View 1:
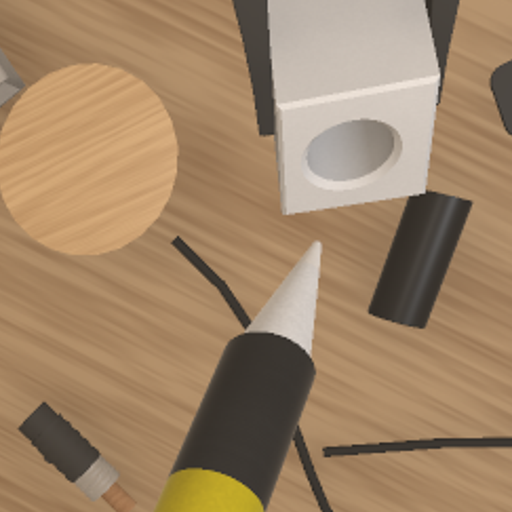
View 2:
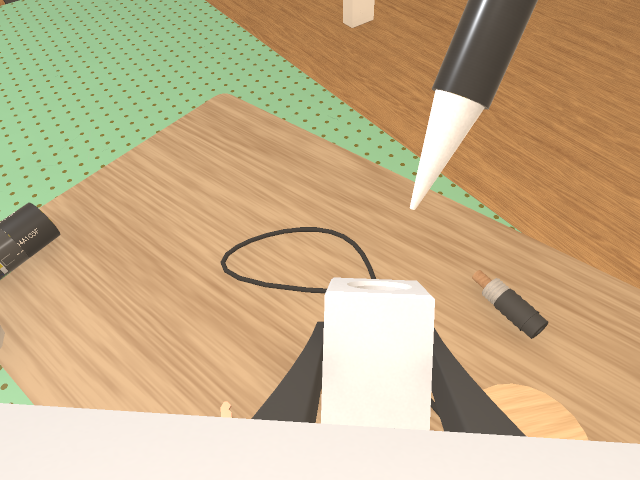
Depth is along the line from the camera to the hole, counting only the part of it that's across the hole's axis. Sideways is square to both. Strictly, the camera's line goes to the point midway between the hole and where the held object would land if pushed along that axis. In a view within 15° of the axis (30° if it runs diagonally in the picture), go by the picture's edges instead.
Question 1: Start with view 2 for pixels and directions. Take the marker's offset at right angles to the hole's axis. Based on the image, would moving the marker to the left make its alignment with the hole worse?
No
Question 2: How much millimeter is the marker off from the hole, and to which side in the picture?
9 mm to the right
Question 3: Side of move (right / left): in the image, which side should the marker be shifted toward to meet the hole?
Left
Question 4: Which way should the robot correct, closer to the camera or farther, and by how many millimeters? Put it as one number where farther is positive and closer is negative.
+2 mm
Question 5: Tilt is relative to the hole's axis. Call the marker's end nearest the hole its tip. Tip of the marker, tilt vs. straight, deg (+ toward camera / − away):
-10.4°
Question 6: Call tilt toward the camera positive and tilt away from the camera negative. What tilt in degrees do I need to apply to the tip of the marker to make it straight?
+10.4°
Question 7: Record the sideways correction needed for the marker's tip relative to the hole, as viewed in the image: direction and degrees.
Right, 20.4°
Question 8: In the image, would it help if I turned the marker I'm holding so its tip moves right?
Yes
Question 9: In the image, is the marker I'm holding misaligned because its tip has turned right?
No
